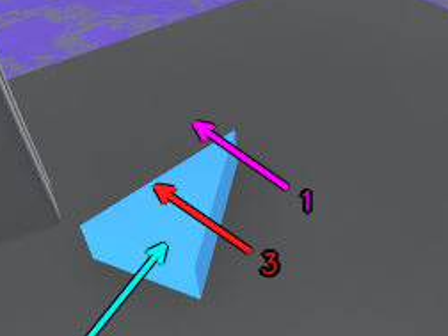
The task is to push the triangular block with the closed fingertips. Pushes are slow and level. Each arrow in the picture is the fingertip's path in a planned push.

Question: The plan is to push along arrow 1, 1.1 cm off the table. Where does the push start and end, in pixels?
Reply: From [286, 187] to [196, 124]

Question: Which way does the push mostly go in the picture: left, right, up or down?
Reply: left

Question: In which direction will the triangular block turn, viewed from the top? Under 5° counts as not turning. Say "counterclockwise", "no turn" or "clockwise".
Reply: counterclockwise
